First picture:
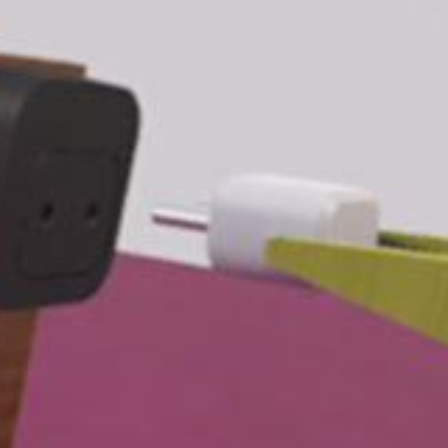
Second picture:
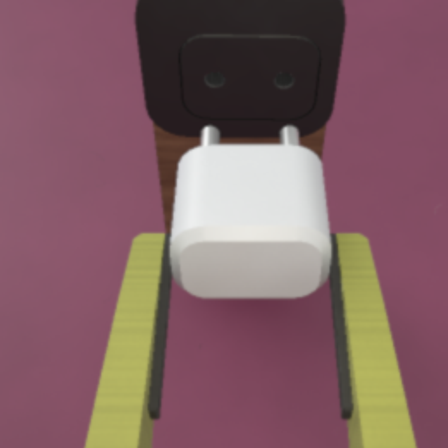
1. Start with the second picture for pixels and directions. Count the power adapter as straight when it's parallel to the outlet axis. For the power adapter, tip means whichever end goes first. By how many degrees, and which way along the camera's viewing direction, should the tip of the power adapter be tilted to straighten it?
6° toward the camera
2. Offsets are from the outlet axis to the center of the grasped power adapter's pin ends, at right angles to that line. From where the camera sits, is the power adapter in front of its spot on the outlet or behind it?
in front
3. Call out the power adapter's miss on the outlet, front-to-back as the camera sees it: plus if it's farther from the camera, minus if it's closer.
-7 mm
